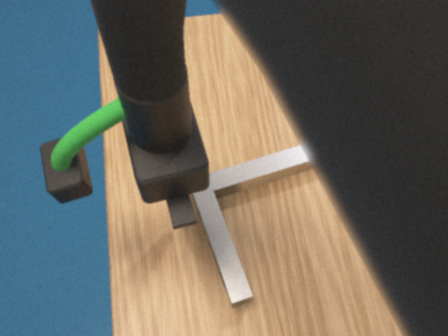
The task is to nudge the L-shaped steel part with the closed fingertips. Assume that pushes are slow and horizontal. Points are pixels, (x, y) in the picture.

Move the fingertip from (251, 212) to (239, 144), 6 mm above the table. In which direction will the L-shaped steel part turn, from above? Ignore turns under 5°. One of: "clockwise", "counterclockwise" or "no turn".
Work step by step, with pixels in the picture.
In the picture, it goes mostly up.
The center of mass is at (248, 200).
The push's line passes through the center of mass.
Pushing up, through the center of mass, slides it with almost no turn.
Answer: no turn
